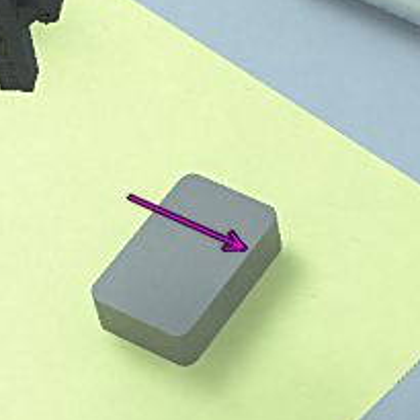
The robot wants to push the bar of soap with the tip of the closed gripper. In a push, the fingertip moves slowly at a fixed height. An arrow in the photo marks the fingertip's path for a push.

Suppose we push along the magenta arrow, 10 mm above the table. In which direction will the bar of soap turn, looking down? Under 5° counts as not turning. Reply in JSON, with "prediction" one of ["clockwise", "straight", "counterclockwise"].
{"prediction": "clockwise"}
